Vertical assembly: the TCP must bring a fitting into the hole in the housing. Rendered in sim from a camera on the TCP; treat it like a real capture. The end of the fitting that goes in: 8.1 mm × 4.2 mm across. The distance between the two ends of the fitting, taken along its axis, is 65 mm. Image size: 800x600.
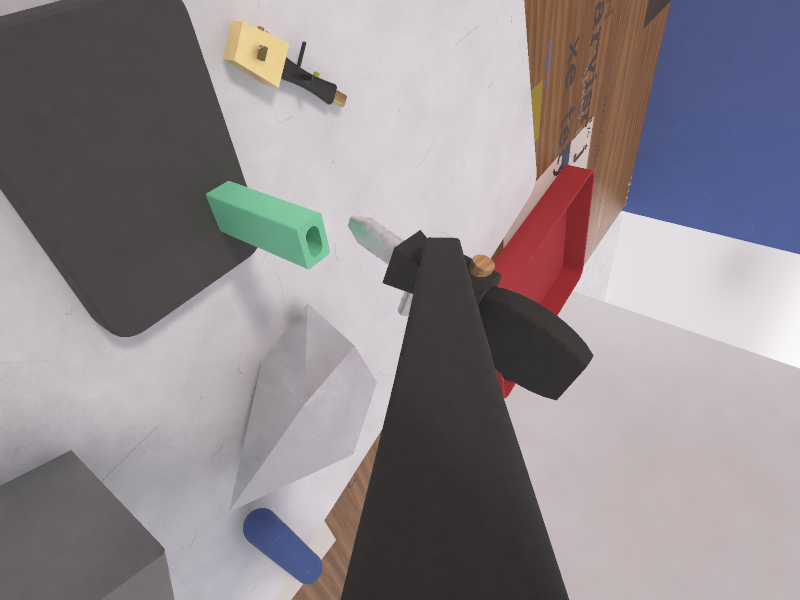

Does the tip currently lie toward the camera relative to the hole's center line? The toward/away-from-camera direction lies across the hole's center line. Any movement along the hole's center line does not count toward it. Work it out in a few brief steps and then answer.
Tip at [350, 221], hole at [314, 241]
Gap along the axis ≈ 2.4 mm
Pushed straight in, it lands at [343, 218]
Its miss has a component of 20.1 px away from the camera
Scale that way ≈ 2.61 px/mm
Offset = 20.1 / 2.61 = 7.7 mm
Answer: No
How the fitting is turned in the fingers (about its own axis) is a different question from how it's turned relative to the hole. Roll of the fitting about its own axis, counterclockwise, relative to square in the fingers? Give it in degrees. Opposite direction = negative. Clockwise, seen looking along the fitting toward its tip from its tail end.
0
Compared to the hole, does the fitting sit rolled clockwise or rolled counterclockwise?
Clockwise
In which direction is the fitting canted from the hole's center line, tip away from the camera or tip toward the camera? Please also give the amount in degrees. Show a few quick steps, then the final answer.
If it were straight, the fitting would be seen about 52° from end-on
It's seen about 65° from end-on
Its tail end leans 65 - 52 = 13° away from the camera, so its tip points toward the camera
Answer: Toward, 13°
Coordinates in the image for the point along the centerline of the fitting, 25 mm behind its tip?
[429, 276]
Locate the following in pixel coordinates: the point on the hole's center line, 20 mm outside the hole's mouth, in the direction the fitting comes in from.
[378, 266]
